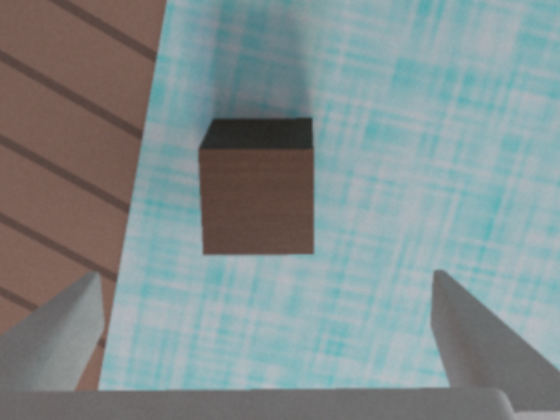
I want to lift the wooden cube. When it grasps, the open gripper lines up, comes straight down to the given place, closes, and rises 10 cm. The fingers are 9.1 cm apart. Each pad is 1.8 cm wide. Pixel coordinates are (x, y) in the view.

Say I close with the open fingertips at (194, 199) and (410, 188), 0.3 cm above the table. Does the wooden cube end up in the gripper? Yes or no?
Yes
